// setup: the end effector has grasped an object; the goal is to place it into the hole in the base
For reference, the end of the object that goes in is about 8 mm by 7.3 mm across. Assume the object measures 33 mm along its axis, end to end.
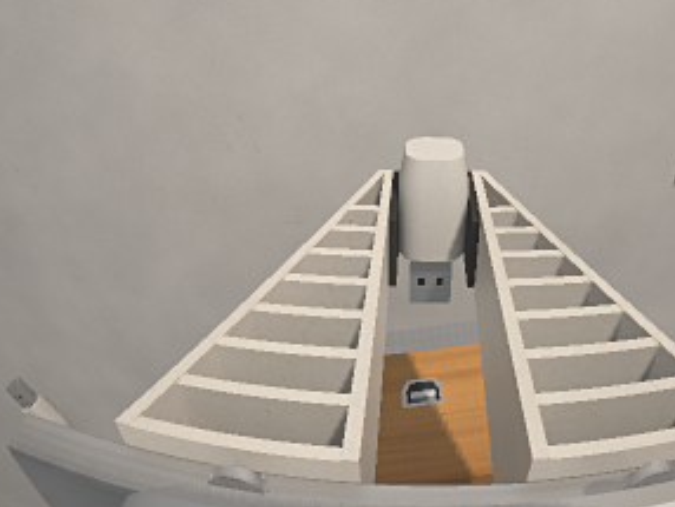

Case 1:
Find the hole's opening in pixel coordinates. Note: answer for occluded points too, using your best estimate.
(422, 391)
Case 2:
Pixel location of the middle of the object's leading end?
(429, 292)
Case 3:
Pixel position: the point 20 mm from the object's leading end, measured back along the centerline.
(432, 211)
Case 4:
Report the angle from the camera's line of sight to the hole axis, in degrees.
42.9
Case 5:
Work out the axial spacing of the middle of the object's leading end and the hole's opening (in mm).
41.2
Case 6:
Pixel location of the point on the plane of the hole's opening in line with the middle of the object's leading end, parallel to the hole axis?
(444, 418)
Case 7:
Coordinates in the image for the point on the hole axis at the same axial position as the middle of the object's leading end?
(404, 267)
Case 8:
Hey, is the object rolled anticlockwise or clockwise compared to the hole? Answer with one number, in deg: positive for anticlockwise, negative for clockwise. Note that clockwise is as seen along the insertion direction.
-5.0
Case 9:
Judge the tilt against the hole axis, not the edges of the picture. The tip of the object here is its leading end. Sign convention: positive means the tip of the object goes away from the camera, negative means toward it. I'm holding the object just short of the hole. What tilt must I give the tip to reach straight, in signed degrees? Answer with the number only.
-3.0
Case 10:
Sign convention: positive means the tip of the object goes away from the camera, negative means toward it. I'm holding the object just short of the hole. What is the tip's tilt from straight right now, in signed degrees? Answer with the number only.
3.0
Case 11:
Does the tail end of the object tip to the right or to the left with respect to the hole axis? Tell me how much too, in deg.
6.7° right
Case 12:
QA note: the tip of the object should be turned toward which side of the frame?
Right
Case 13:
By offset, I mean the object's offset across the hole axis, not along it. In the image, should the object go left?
Yes
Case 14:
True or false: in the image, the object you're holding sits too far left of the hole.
False
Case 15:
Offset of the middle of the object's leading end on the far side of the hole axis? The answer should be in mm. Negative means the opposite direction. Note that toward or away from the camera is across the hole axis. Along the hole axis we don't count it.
-10.3
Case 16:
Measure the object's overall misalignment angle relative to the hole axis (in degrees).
7.3
